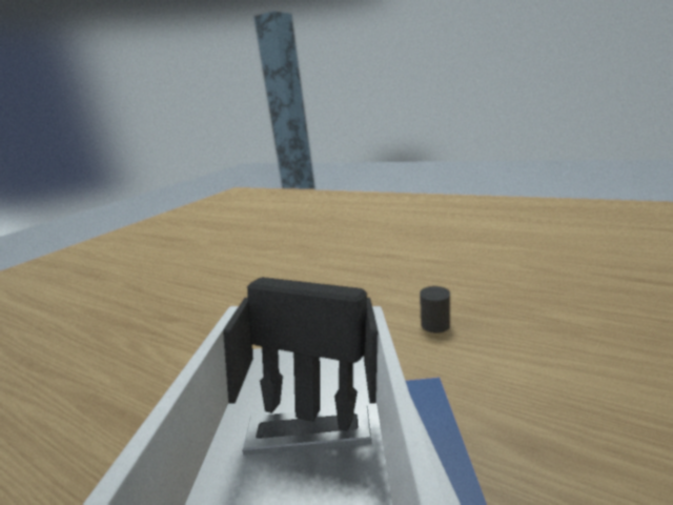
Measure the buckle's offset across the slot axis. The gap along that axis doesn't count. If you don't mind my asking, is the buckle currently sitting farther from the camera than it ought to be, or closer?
farther

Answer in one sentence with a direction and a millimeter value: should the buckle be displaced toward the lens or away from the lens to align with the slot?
It should be displaced 2.5 mm toward the lens.

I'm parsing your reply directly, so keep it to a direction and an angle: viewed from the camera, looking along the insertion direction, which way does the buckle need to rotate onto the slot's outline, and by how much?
counterclockwise 20°

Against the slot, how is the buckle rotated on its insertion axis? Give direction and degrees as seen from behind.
Clockwise 20°

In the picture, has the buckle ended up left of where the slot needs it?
No

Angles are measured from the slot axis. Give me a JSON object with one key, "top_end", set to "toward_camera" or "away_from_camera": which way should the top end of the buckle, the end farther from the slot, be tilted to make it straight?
{"top_end": "toward_camera"}

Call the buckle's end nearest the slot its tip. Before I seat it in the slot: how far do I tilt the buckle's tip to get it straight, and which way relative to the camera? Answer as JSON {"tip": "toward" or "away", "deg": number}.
{"tip": "away", "deg": 7}

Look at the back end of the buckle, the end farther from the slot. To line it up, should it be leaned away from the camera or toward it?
Toward it

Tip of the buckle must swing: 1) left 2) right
2

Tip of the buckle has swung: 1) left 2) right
1

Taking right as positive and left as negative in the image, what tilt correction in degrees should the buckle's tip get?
8°

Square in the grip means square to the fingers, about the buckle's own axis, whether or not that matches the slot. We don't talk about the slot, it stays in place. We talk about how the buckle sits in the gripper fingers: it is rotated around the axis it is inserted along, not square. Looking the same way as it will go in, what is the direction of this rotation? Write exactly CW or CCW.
CW
